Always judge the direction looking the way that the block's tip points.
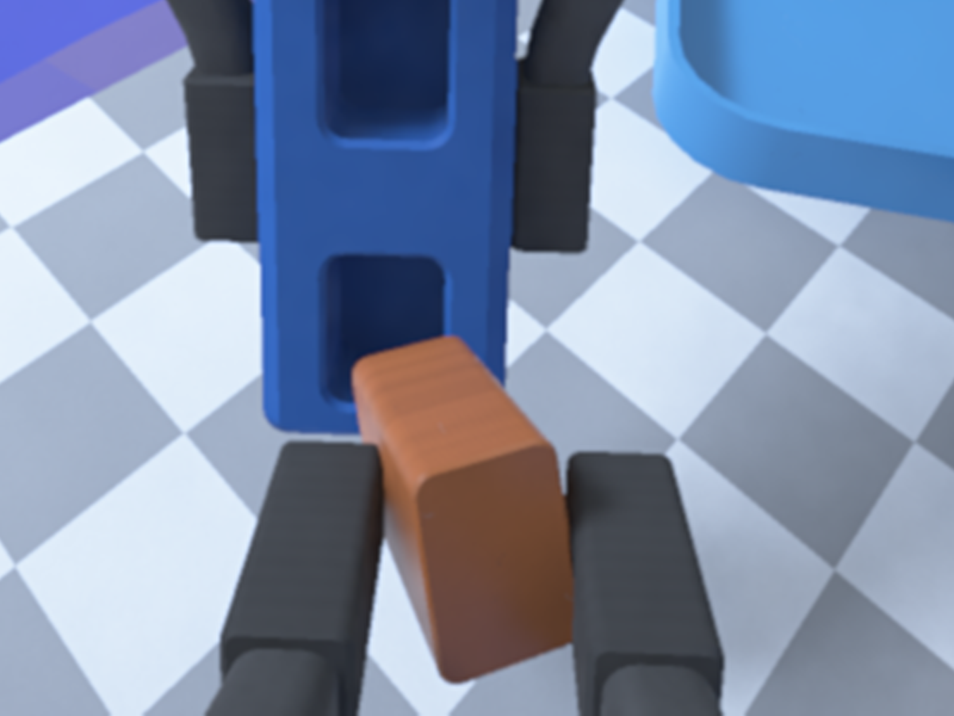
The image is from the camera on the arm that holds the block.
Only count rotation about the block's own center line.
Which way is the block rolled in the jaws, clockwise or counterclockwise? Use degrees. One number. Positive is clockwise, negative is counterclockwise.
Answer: -10
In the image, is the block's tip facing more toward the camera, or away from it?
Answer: Away
